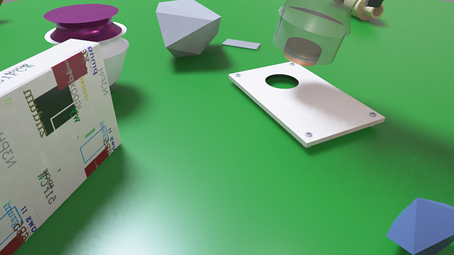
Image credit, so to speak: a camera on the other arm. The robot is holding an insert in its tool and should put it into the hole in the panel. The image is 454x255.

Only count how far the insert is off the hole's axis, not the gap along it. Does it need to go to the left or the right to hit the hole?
left

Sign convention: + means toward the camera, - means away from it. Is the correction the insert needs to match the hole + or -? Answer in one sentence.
The correction is -.

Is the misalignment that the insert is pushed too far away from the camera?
No

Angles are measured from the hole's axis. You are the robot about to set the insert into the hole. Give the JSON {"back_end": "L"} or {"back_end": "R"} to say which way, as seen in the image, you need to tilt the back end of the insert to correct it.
{"back_end": "L"}

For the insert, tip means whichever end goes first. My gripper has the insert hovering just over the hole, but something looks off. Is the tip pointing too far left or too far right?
Too far left.
